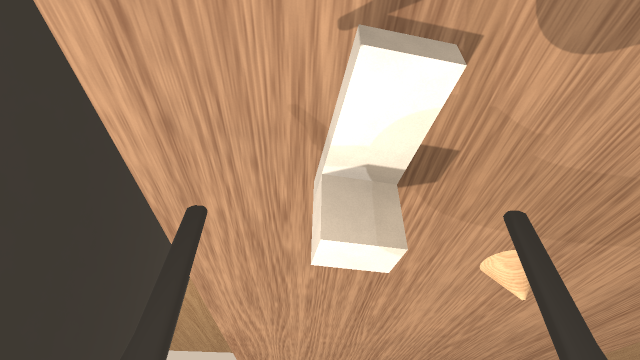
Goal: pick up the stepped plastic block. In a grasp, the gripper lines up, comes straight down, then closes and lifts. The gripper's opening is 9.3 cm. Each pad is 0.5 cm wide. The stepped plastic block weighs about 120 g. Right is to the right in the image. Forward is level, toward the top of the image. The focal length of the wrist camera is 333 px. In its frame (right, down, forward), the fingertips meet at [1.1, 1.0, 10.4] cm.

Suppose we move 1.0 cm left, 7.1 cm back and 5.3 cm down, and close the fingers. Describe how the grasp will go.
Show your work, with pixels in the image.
Open fingertips: [242, 205] and [403, 207]
Their height above the table: 2.9 cm
Way in: clear.
The fingers overlap it by 3.1 cm from their tips.
Width at the pads: 4.7 cm
Once gripped, the pads press on it about 20° from head-on.
Weight: about 120 g
Center of mass: [365, 172], 2.1 cm horizontally from the middle of where it's gripped
The pads can hold that.
Answer: It's held firmly, and lifts cleanly.

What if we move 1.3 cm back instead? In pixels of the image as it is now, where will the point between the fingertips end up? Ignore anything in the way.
[351, 234]

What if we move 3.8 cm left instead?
[234, 210]
